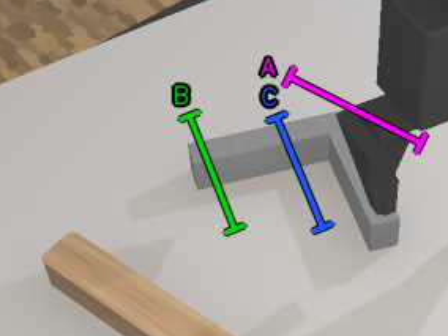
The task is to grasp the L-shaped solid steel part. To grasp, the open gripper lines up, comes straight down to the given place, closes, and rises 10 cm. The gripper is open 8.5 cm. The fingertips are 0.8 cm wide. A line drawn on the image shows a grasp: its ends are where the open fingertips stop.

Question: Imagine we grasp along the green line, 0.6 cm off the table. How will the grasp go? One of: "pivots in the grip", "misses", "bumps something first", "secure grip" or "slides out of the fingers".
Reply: secure grip
